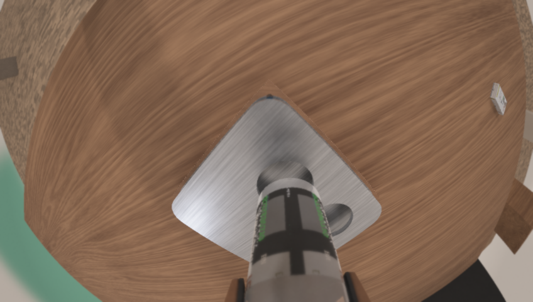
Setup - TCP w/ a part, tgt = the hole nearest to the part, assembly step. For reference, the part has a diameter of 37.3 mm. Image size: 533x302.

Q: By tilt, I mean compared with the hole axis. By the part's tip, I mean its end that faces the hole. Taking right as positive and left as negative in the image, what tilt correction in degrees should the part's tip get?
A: -2°
